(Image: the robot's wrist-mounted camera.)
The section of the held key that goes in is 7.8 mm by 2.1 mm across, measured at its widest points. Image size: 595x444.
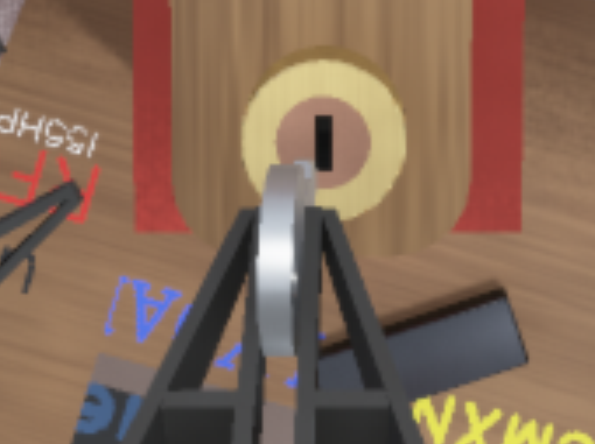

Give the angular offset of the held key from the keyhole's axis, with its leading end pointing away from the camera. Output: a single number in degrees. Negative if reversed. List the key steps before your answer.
Leading end at (307,177)
30 mm back along its center line: (283,259)
If it were straight, that would be at (295,273)
The difference has a component of 12.8 px towards the camera
At about 9.77 px/mm, that's 12.8 / 9.77 = 1.3 mm
Its tail end leans asin(1.3 / 30) = 2° that way, so its leading end points away from the camera
So: 2
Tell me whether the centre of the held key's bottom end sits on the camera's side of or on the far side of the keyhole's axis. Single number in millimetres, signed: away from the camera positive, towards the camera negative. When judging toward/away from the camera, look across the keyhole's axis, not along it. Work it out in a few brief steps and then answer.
Leading end at (307,177), keyhole at (323,142)
Gap along the axis ≈ 27.8 mm
Pushed straight in, it lands at (315,115)
Its miss has a component of 26.5 px towards the camera
Scale that way ≈ 6.79 px/mm
Offset = 26.5 / 6.79 = 3.9 mm
So: -3.9
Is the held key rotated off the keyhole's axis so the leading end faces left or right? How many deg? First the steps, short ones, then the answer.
Leading end at (307,177)
30 mm back along its center line: (283,259)
If it were straight, that would be at (295,273)
The difference has a component of 13.7 px left
At about 10.03 px/mm, that's 13.7 / 10.03 = 1.4 mm
Its tail end leans asin(1.4 / 30) = 3° that way, so its leading end points right
So: Right, 3 deg
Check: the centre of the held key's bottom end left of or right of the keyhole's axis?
Left
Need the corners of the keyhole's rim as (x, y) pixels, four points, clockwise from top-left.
(314,115), (331,115), (331,170), (314,170)
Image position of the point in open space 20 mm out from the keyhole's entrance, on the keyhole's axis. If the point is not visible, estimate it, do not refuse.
(318,188)
